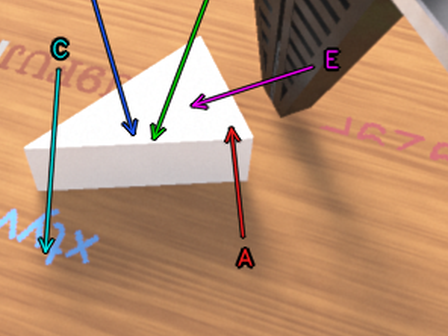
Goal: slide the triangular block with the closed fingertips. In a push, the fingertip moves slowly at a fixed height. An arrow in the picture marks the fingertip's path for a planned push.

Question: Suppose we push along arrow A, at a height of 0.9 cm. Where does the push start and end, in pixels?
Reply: From (243, 236) to (231, 128)

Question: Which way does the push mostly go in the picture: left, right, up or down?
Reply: up

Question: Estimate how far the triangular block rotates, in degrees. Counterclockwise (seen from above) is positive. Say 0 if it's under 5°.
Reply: 43
